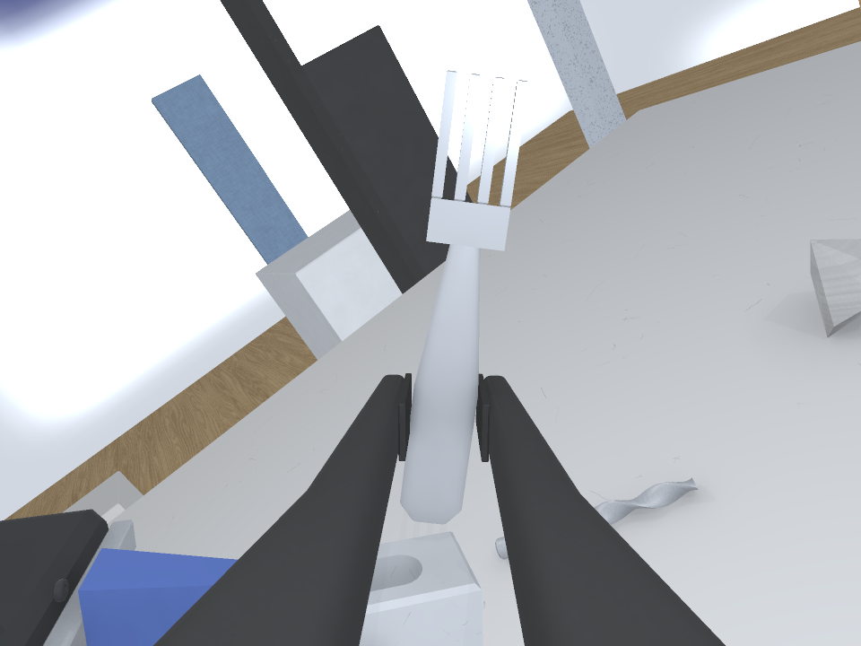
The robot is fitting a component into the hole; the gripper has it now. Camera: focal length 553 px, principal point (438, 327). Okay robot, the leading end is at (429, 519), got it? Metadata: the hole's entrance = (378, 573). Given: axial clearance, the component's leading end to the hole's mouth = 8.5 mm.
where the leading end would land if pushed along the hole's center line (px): (430, 548)

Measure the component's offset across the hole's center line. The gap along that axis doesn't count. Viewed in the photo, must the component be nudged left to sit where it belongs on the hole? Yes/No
Yes

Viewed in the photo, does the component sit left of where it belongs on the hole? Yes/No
No
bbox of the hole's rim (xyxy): [333, 555, 422, 593]

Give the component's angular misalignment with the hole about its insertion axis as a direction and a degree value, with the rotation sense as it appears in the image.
clockwise 14 deg

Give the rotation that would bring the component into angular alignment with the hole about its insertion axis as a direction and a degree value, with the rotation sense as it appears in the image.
anticlockwise 14 deg

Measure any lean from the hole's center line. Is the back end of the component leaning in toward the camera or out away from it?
away

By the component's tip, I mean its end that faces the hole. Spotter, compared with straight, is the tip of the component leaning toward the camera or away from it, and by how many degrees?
Toward the camera, 2°
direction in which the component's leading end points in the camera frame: [-0.12, 0.98, 0.17]

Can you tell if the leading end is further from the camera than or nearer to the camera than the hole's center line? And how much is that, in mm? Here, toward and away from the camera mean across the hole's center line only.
further, 8.3 mm

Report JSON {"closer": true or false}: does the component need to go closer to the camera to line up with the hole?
{"closer": true}
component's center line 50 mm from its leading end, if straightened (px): (421, 330)
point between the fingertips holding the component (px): (444, 397)

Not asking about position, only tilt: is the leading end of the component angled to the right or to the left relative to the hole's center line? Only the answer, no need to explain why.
left
